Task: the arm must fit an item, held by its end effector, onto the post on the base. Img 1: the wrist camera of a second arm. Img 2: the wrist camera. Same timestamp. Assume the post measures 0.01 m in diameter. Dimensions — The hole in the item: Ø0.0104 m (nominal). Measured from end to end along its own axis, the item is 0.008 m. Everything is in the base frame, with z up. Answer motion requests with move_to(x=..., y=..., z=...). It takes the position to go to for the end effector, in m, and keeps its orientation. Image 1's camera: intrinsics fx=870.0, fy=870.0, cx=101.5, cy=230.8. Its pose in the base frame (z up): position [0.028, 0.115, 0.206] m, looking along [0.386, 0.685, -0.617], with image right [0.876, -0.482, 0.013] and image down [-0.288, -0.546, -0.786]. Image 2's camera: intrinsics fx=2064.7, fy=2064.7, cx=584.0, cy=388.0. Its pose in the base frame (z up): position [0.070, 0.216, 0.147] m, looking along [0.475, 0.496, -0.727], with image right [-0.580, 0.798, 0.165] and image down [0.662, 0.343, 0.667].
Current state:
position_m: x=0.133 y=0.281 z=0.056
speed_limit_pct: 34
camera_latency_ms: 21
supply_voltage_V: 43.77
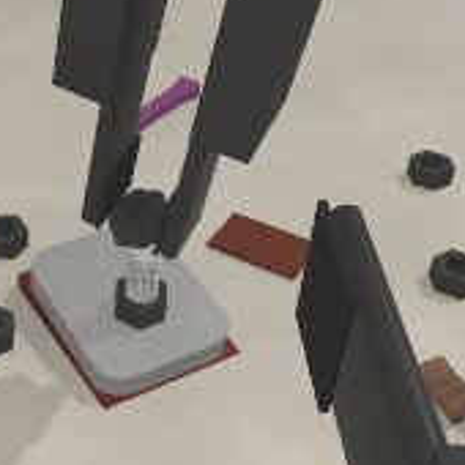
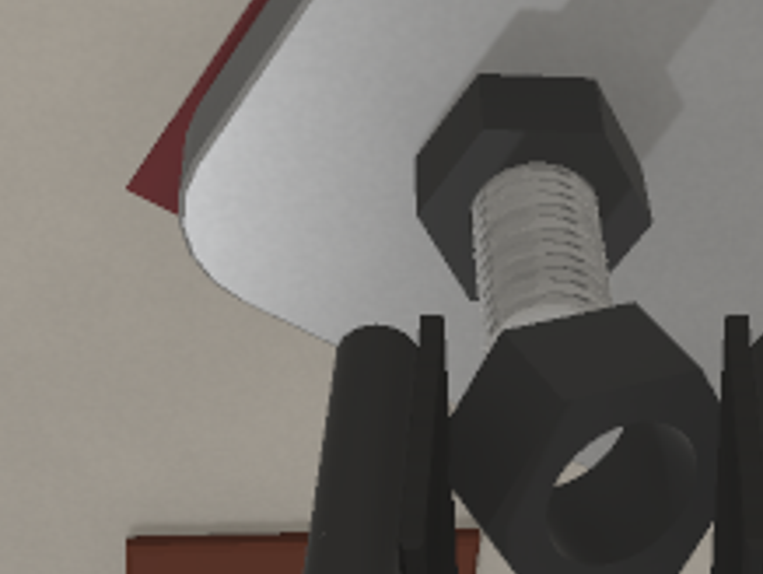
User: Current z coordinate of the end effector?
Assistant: 0.056
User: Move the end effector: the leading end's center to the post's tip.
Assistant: move_to(x=0.138, y=0.287, z=0.042)
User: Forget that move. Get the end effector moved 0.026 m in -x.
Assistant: move_to(x=0.107, y=0.281, z=0.056)
